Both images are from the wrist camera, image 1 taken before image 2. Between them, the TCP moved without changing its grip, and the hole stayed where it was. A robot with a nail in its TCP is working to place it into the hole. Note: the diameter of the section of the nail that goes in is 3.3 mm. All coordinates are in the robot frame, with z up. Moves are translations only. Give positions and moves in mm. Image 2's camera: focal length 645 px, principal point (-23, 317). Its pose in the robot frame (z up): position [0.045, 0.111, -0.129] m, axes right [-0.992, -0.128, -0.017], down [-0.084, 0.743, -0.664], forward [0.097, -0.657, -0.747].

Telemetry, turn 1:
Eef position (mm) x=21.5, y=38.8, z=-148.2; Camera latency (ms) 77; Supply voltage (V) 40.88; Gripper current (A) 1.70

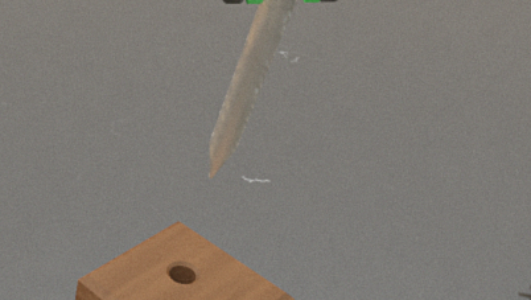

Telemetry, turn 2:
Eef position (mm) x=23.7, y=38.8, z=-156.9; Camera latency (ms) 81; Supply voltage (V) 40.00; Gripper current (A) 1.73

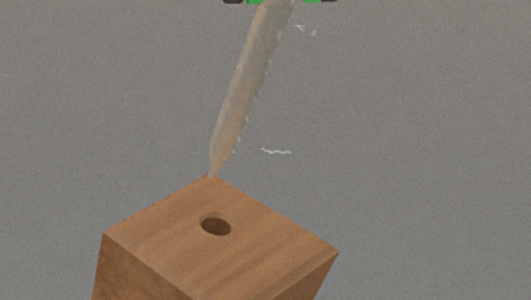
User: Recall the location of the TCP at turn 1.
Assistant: x=21.5, y=38.8, z=-148.2
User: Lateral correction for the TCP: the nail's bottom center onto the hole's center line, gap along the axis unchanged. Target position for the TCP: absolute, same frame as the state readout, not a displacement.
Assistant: x=23.1, y=45.4, z=-156.9
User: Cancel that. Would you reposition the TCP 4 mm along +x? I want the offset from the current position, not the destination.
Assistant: x=4.0, y=0.0, z=0.0
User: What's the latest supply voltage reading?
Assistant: 40.00 V
